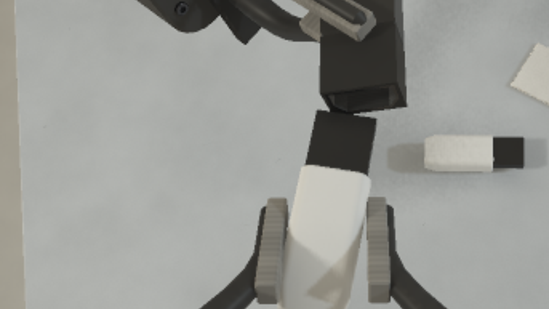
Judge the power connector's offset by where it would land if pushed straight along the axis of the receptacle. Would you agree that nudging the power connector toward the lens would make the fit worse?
No

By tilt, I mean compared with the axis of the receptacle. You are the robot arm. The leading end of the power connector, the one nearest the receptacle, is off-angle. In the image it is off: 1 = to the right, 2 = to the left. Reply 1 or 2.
1

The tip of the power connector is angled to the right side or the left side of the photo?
It is angled to the right side.

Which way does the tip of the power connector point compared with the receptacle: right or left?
Right

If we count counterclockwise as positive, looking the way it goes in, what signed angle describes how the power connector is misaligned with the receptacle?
-14°

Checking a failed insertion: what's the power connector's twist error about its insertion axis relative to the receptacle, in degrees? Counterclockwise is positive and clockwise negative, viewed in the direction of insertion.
-14°

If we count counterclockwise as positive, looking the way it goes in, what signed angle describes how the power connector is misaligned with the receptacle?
-14°

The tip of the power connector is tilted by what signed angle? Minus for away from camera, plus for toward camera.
+3°

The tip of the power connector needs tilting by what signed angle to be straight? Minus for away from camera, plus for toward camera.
-3°

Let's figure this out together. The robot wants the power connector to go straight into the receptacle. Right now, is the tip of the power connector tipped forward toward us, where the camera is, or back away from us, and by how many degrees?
Forward toward us, 3 degrees.

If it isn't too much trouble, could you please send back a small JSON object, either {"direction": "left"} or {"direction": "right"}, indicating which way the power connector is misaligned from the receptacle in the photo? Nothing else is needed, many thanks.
{"direction": "left"}
